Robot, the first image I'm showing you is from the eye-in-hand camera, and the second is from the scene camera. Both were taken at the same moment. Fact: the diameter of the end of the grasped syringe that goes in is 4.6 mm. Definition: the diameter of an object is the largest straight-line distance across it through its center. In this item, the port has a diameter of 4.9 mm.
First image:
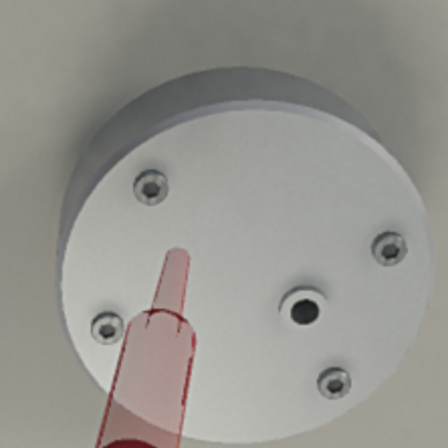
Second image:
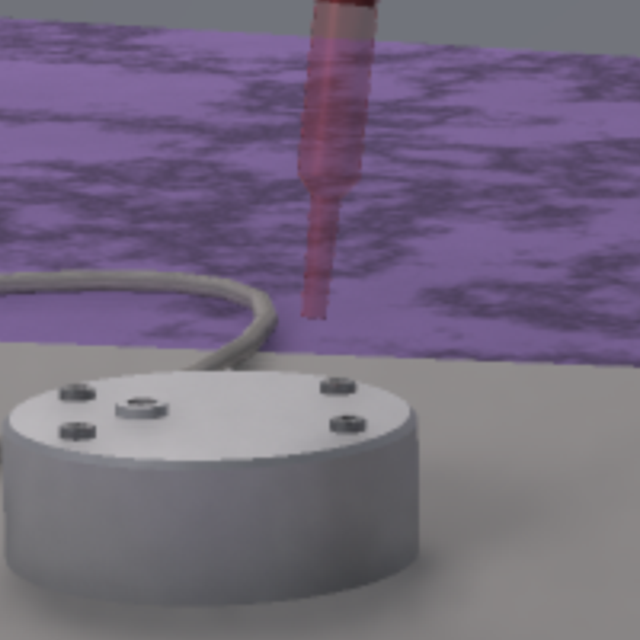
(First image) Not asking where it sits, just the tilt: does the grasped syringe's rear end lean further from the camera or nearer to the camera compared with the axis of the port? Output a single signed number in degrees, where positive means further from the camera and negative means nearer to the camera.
3
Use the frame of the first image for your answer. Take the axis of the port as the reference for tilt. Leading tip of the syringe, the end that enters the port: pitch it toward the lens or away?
Away
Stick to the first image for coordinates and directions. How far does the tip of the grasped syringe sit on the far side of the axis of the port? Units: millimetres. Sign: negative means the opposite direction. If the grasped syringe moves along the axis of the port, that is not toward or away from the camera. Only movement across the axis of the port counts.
-21.9
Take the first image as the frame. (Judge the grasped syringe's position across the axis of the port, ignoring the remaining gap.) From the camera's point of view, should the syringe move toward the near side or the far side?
Toward the far side.
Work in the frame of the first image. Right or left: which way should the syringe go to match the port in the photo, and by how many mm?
Right, 16.8 mm
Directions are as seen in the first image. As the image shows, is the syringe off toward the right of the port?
No
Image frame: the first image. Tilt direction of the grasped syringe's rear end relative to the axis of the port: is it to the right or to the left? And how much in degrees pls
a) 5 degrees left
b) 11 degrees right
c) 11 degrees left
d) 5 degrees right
c
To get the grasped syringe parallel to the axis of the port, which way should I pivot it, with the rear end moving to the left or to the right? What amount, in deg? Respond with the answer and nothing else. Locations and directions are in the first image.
11 degrees right
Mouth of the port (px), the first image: (304, 312)
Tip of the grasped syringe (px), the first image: (178, 258)
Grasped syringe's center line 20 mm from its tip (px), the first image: (161, 333)
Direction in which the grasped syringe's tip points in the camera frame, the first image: [0.16, -0.50, 0.85]
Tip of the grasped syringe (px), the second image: (313, 317)
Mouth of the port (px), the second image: (141, 402)
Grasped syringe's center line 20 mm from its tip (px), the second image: (327, 186)
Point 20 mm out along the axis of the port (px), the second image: (138, 273)
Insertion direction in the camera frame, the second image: [-0.02, 0.97, 0.24]
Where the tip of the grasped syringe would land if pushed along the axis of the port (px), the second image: (314, 412)
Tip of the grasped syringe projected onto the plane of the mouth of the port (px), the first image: (172, 220)
